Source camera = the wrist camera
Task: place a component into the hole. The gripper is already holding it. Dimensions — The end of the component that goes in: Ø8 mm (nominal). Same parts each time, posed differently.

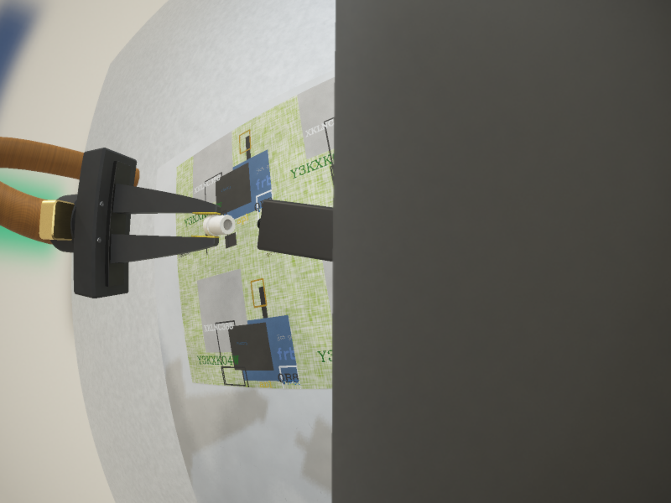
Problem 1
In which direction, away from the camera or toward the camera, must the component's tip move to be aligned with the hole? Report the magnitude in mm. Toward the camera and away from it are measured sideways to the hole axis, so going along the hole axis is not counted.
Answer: Away, 2.9 mm
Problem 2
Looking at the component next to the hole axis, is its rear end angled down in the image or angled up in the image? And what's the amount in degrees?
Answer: Down, 6.7 degrees
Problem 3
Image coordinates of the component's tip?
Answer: (261, 223)
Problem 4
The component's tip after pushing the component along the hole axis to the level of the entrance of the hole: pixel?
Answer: (224, 225)

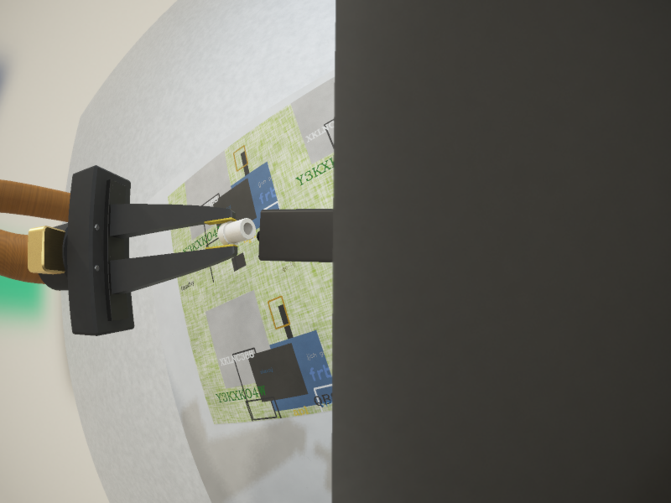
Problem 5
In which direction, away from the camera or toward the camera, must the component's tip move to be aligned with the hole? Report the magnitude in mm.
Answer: 0.0 mm
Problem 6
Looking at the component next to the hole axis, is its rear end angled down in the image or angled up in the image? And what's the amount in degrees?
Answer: Down, 9.0 degrees
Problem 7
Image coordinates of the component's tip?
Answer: (260, 236)
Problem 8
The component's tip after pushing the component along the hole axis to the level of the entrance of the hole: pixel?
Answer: (250, 238)

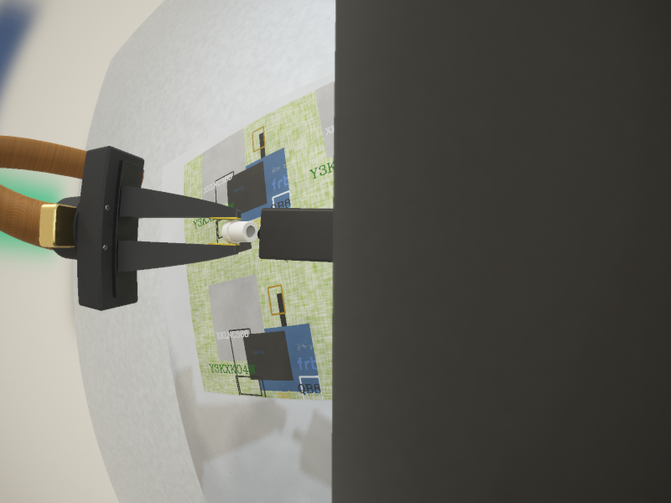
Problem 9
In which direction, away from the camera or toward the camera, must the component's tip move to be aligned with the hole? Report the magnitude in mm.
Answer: Away, 1.9 mm
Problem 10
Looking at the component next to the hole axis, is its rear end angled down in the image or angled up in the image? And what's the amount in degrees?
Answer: Down, 0.7 degrees
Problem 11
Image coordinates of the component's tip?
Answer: (261, 234)
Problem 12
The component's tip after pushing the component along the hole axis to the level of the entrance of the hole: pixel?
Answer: (248, 234)

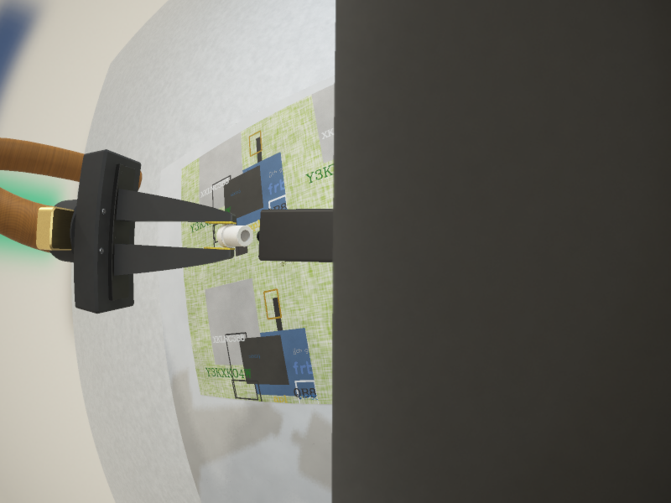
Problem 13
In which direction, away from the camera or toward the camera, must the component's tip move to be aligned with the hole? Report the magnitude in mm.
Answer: 0.0 mm
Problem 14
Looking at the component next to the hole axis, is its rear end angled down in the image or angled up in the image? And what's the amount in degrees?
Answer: 0.0 degrees
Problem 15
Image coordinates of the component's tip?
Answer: (260, 236)
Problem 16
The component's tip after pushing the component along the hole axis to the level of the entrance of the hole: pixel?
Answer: (245, 236)

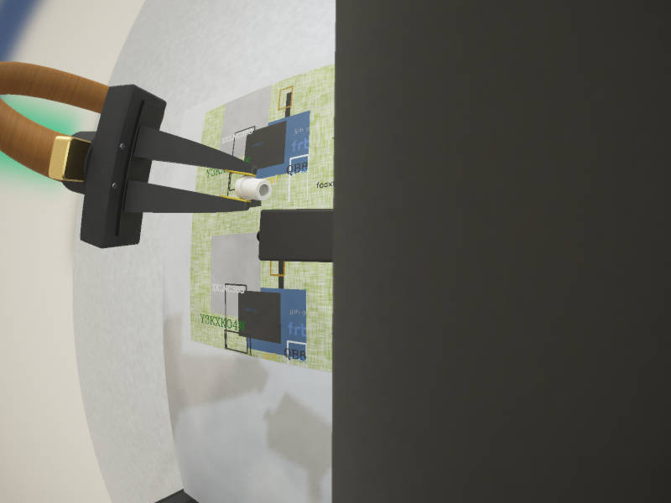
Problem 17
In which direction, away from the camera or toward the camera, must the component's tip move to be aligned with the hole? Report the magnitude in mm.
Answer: Away, 1.5 mm
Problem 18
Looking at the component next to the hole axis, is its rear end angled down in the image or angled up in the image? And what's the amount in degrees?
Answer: Up, 11.9 degrees
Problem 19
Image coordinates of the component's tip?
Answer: (260, 236)
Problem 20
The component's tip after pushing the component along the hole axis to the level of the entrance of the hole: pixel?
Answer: (251, 233)

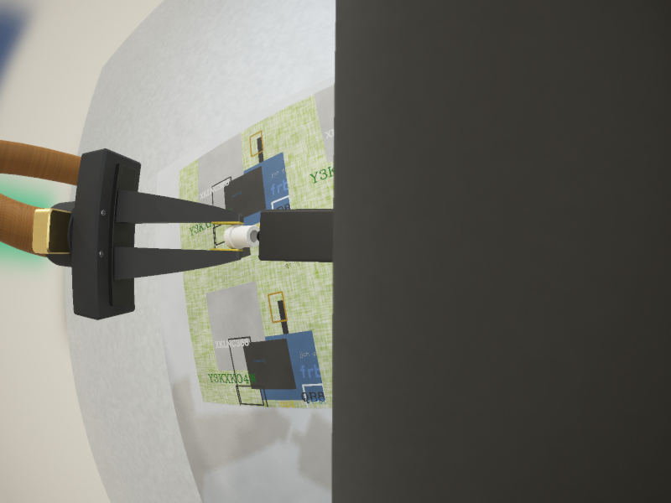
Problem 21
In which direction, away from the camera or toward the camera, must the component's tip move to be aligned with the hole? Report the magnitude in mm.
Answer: 0.0 mm
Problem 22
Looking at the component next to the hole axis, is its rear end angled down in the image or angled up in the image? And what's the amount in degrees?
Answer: Down, 1.0 degrees
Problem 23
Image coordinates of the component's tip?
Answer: (260, 236)
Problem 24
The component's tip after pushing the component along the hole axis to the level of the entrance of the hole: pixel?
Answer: (254, 236)

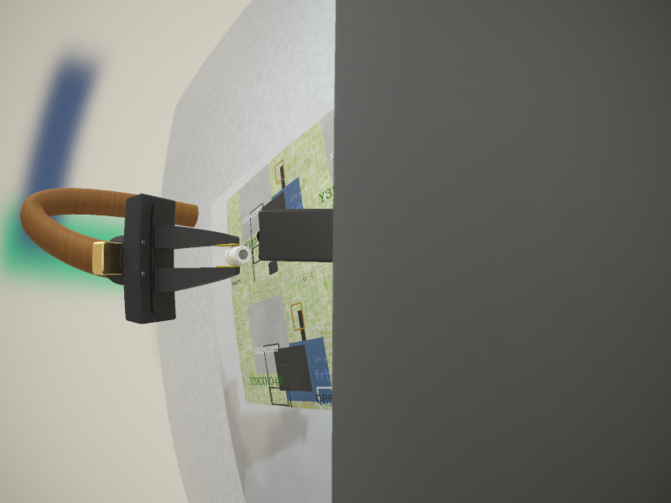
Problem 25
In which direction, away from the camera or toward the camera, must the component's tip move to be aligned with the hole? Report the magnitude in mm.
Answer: Away, 7.3 mm
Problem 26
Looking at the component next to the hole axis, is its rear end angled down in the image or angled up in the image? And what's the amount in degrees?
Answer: Down, 8.3 degrees
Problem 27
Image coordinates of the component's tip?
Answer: (260, 236)
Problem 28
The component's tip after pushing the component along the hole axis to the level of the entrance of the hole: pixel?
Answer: (233, 243)

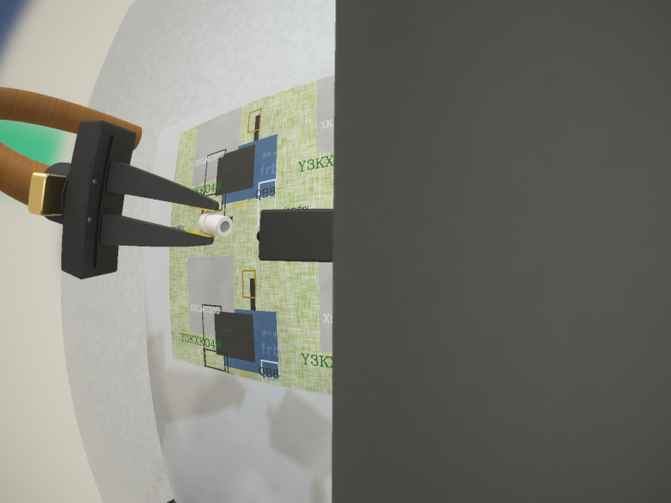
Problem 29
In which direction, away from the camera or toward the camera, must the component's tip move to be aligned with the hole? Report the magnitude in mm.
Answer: Toward, 6.8 mm
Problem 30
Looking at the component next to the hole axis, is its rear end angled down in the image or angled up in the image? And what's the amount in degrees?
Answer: Up, 10.0 degrees
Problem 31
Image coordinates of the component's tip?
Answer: (260, 236)
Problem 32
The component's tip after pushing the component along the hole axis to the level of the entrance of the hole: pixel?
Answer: (232, 228)
